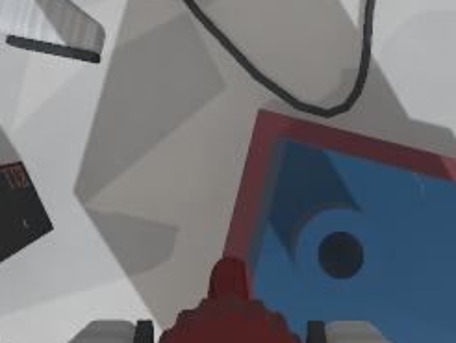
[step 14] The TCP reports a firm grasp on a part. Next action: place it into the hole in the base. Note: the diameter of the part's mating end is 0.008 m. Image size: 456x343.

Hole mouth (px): (340, 255)
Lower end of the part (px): (230, 276)
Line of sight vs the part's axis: 13°
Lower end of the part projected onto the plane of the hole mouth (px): (230, 272)
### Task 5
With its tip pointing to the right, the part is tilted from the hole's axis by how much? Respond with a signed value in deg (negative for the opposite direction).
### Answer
0
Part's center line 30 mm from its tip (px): (230, 325)
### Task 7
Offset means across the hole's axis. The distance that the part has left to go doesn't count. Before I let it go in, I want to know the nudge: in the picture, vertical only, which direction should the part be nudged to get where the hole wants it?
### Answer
Up
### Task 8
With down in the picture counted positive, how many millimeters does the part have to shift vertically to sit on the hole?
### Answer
-3 mm
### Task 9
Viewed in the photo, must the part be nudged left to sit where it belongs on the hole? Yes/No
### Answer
No
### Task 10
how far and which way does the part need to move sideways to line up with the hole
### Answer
22 mm right
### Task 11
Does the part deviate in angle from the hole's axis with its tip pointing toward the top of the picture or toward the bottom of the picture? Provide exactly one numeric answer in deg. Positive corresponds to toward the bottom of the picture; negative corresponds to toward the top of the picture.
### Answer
0
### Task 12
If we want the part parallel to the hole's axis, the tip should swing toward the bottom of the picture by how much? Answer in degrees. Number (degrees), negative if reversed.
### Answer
0
